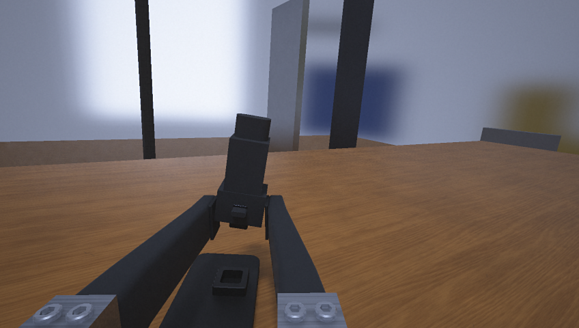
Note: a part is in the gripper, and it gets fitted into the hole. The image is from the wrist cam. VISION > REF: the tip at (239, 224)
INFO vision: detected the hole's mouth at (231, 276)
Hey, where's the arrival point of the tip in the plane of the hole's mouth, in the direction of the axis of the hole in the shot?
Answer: (238, 265)

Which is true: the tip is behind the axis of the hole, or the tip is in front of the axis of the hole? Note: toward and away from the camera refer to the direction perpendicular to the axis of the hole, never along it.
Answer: Behind

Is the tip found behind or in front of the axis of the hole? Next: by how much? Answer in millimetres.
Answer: 10.9 mm behind

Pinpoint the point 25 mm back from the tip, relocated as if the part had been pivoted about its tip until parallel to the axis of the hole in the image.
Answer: (240, 187)

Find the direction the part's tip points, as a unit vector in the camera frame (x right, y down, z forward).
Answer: [-0.17, 0.95, 0.27]

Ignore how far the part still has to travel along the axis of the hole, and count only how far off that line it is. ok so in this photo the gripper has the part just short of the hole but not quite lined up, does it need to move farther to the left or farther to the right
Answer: farther to the left

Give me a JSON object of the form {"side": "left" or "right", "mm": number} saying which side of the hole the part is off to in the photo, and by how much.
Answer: {"side": "right", "mm": 3.9}

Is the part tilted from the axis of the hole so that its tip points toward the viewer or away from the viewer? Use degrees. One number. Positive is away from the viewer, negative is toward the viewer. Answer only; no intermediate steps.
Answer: 4

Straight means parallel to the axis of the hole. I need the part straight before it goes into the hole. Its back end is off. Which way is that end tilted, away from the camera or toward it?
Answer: Toward the camera.

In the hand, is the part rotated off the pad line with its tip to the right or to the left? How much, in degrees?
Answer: 9° left

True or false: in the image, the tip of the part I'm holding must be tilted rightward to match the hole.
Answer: True

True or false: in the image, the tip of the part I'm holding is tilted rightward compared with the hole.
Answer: False

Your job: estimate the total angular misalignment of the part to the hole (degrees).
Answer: 7
